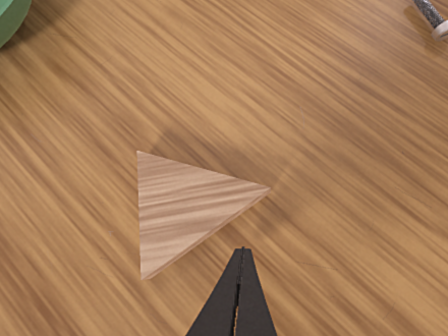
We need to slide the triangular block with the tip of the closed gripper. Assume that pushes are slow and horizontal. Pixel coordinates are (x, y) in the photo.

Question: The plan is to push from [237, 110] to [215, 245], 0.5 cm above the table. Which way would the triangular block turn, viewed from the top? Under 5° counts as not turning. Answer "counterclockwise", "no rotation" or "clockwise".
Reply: clockwise

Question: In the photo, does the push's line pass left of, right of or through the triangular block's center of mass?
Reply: Right of it

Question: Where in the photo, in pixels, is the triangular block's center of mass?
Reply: [186, 204]
